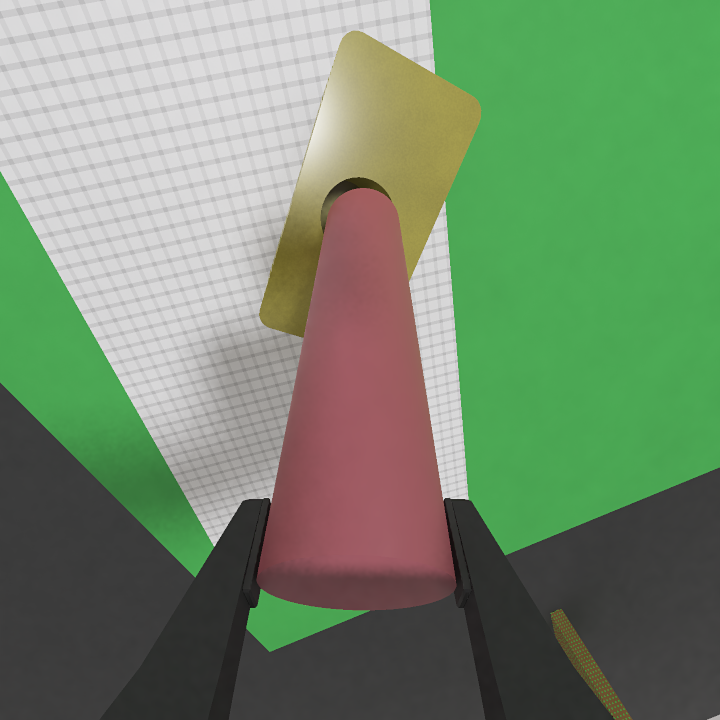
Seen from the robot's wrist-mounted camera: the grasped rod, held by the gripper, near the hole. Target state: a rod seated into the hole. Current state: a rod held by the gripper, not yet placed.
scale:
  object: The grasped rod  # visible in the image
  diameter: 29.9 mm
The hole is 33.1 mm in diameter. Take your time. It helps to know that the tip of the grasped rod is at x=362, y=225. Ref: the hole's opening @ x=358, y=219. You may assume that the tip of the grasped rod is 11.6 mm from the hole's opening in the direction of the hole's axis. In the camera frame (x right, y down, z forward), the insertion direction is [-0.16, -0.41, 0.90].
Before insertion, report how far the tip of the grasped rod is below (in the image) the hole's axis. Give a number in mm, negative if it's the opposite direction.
2

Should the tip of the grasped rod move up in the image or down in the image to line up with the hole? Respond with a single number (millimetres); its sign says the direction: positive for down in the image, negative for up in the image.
-2

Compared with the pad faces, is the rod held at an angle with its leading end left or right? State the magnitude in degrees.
Right, 1 degree

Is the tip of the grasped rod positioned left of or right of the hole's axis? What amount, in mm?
0 mm

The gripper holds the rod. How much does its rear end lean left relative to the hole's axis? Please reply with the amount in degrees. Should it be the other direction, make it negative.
10

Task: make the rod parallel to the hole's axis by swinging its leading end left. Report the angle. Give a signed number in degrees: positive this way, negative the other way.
10

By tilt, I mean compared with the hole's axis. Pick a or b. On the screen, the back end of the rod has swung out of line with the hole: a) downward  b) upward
a

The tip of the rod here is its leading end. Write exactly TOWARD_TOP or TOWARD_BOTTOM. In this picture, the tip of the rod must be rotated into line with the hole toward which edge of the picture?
TOWARD_BOTTOM
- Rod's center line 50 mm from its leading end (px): x=361, y=295
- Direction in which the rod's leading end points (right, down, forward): [0.02, -0.69, 0.73]
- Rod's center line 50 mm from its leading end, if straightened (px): x=394, y=242
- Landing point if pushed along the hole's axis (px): x=358, y=223
